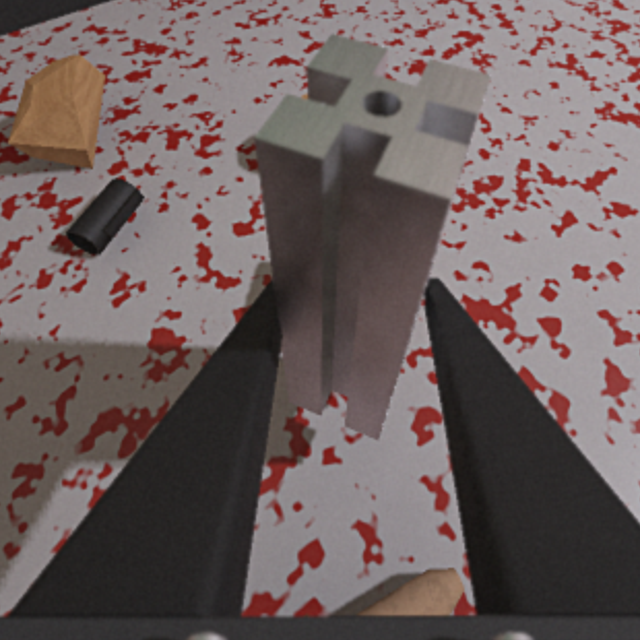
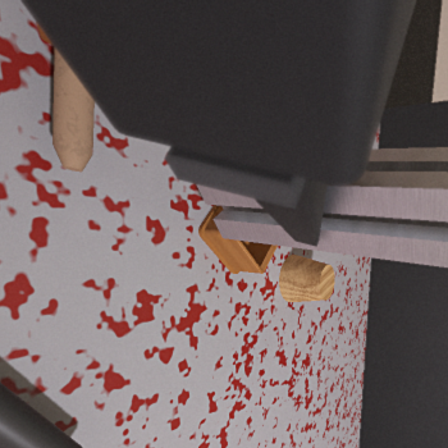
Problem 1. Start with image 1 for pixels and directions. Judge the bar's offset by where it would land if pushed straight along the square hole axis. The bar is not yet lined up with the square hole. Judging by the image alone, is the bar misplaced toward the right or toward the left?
Toward the right
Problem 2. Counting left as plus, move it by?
2 mm
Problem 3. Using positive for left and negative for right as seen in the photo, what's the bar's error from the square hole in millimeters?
-2 mm
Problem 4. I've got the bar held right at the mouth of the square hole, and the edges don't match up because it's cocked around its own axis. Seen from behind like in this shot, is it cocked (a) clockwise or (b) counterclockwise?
a
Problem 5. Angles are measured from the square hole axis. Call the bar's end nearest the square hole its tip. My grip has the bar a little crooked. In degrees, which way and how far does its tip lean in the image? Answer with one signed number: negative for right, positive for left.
3°
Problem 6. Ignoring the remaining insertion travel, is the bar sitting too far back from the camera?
No.
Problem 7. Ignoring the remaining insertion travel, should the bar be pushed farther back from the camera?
Yes.
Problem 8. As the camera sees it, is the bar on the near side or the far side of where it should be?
the near side
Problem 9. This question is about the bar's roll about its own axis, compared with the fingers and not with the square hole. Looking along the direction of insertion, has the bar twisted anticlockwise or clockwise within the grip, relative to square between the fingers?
clockwise
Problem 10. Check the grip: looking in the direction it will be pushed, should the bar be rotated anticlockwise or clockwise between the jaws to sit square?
It should be rotated anticlockwise between the jaws.
